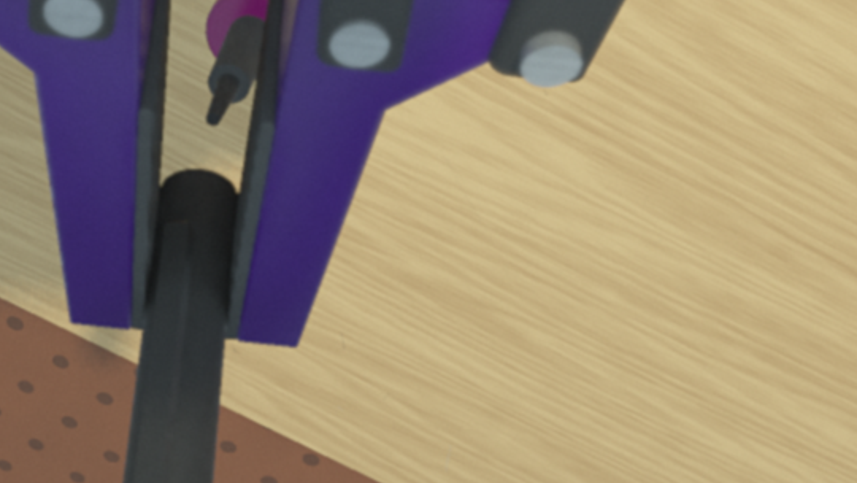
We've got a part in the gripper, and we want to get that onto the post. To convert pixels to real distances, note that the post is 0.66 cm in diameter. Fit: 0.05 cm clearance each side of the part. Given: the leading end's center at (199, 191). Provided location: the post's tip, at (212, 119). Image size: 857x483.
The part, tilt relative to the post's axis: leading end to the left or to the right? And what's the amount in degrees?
Left, 14°

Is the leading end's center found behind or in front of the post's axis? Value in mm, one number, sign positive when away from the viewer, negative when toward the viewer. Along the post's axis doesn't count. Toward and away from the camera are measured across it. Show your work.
Leading end at (199, 191), post at (212, 119)
Gap along the axis ≈ 10.7 mm
Pushed straight on, it lands at (218, 146)
Its miss has a component of 22.0 px away from the viewer
Scale that way ≈ 6.52 px/mm
Offset = 22.0 / 6.52 = 3.4 mm
So: +3.4

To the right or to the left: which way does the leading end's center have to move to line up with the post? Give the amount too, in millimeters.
Left, 2.1 mm

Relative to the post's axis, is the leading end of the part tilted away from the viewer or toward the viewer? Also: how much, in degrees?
Toward, 14°

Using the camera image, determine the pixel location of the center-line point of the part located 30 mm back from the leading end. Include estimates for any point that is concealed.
(176, 405)

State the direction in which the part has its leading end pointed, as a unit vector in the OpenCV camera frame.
[0.09, -0.86, 0.51]
